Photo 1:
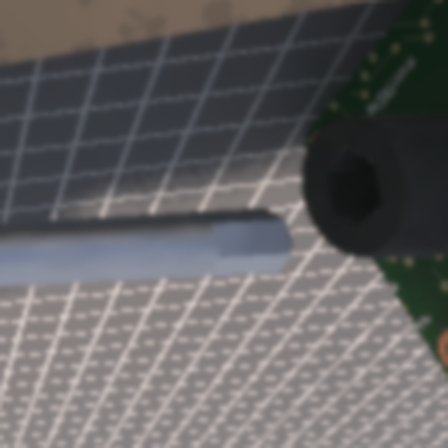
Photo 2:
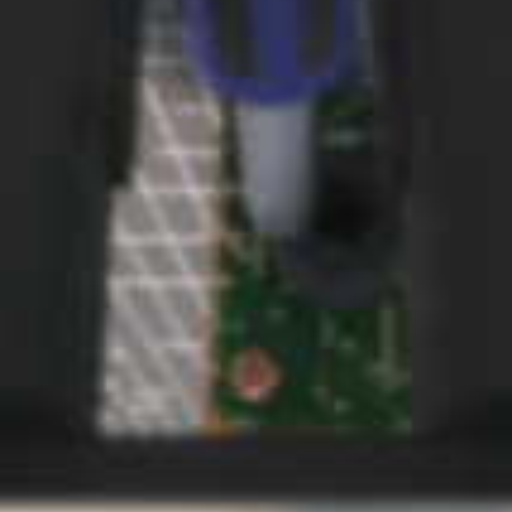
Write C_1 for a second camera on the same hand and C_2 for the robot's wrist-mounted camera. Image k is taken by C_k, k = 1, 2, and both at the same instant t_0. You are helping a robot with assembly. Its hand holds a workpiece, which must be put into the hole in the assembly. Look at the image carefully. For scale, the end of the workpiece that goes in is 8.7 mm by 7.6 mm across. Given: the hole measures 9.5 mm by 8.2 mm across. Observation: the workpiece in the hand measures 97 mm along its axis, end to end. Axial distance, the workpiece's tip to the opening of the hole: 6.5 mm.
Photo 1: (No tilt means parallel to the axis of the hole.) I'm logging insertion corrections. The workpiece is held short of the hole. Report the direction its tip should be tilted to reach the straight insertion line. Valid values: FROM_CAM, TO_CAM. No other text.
FROM_CAM
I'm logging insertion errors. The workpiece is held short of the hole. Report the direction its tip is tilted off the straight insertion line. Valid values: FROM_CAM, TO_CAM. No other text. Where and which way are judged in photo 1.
TO_CAM
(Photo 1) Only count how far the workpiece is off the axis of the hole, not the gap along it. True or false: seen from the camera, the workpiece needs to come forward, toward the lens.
True
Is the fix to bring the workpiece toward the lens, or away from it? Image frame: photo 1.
Toward the lens, 5.4 mm.
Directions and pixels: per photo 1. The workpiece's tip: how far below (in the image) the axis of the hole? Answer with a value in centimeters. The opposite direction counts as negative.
0.64
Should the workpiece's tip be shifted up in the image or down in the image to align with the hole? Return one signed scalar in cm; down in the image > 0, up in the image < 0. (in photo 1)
-0.64
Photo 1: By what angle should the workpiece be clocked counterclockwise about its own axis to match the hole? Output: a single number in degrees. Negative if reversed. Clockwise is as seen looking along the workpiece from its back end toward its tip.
-2
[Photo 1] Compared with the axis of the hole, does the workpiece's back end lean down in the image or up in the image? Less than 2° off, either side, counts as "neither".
neither
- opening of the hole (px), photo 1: (349, 187)
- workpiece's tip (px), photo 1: (275, 239)
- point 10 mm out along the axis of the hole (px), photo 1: (270, 190)
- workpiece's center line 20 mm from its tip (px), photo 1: (121, 248)
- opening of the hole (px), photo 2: (340, 208)
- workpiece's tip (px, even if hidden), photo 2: (280, 206)
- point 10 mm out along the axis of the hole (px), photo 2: (344, 180)
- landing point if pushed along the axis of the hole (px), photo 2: (280, 224)
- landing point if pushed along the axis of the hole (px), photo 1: (324, 237)
